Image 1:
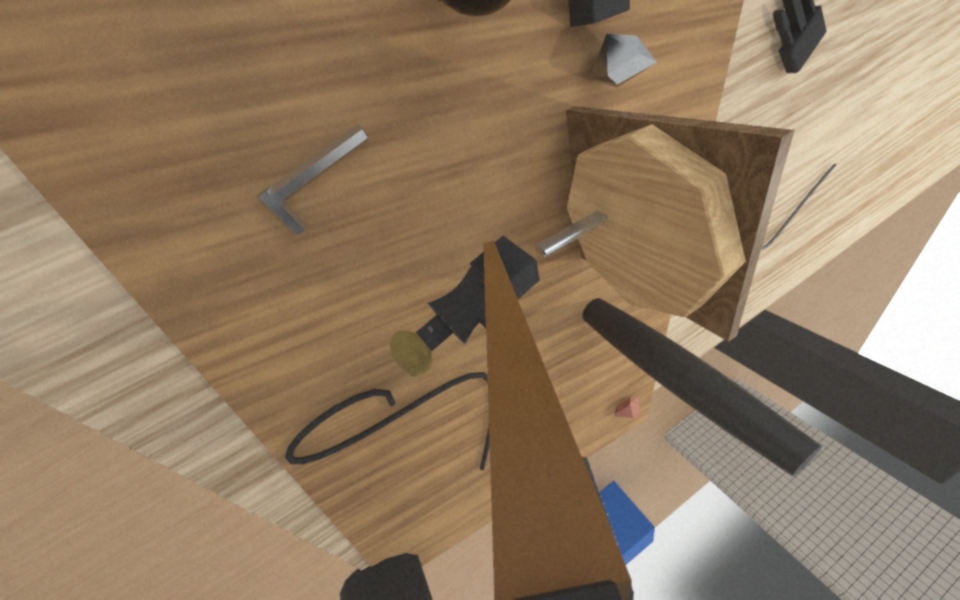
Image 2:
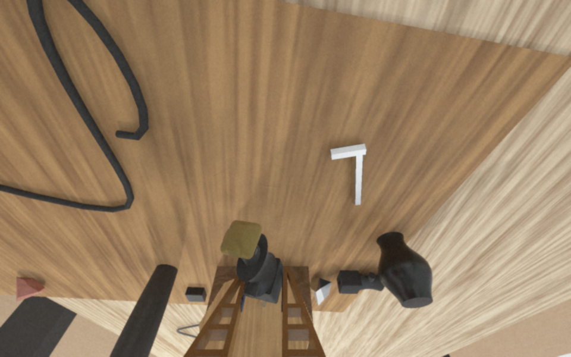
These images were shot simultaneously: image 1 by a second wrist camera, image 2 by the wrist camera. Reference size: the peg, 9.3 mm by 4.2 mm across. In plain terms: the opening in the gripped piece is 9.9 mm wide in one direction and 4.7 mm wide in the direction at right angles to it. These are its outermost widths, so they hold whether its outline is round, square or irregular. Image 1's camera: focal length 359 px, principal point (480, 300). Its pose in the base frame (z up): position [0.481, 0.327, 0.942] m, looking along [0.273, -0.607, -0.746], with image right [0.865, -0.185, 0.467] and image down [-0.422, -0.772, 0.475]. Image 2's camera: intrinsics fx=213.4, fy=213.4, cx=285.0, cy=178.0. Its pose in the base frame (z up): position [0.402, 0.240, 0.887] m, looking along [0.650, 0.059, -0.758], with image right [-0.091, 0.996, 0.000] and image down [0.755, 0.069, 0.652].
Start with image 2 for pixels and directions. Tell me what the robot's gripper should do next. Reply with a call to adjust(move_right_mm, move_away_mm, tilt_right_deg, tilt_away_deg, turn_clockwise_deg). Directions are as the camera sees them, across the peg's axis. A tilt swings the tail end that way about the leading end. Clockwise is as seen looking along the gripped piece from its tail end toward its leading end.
adjust(-6.2, 9.4, 10, 3, -15)
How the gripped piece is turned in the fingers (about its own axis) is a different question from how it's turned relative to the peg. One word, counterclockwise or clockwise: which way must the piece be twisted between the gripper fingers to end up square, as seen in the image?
counterclockwise
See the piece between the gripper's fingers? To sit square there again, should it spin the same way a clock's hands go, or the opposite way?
It should spin the opposite way to a clock's hands, by 15°.
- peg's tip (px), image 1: (538, 251)
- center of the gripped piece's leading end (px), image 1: (521, 257)
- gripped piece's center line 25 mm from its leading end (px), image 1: (478, 294)
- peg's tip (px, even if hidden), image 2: (260, 280)
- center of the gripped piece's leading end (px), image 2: (270, 283)
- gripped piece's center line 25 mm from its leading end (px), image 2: (261, 269)
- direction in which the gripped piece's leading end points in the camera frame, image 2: [0.16, 0.69, 0.71]
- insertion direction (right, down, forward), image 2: [0.00, 0.76, 0.65]
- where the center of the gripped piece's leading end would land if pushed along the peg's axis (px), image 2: (271, 292)
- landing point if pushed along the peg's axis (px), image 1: (546, 243)
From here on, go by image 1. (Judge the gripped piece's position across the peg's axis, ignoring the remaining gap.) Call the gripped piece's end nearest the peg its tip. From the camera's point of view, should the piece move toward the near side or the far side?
Toward the far side.
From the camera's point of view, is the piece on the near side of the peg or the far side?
The near side.
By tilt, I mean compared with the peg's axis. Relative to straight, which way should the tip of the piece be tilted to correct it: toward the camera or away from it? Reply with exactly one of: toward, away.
away
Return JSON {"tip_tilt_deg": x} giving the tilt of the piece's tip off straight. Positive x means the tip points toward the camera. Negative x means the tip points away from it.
{"tip_tilt_deg": 2}
